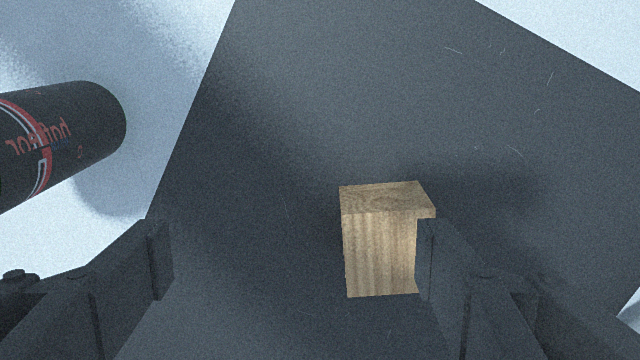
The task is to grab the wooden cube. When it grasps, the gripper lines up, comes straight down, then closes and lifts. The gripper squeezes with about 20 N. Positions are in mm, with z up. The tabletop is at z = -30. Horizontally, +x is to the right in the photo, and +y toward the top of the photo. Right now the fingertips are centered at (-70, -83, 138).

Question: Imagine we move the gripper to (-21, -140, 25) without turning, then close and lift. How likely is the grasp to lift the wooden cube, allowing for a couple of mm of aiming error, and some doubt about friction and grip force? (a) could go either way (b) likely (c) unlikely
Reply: a

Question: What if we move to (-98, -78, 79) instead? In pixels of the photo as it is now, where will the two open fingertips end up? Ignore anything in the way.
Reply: (148, 182) and (327, 181)

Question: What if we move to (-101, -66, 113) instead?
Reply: (106, 179) and (322, 178)

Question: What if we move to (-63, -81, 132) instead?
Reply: (196, 236) and (433, 235)

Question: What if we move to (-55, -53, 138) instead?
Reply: (210, 162) and (469, 161)

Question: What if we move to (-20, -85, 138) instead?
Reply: (321, 256) and (565, 255)

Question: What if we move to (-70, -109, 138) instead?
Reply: (178, 316) and (410, 316)
